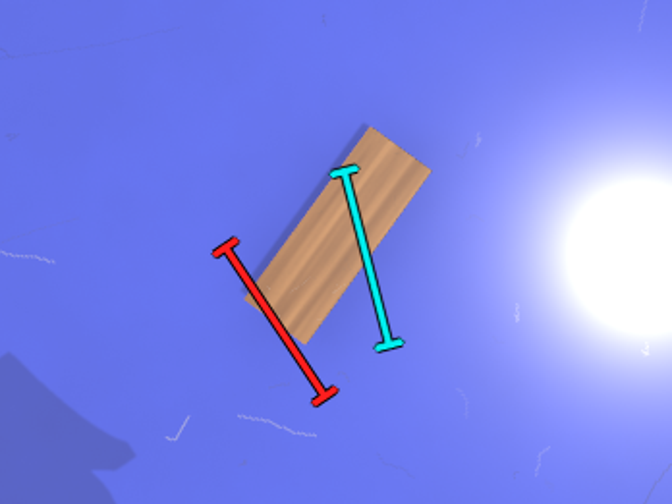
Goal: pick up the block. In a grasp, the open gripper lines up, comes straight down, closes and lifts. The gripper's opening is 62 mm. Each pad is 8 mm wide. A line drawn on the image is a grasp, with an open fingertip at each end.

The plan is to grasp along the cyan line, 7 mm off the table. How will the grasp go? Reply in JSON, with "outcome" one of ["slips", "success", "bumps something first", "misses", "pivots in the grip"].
{"outcome": "bumps something first"}
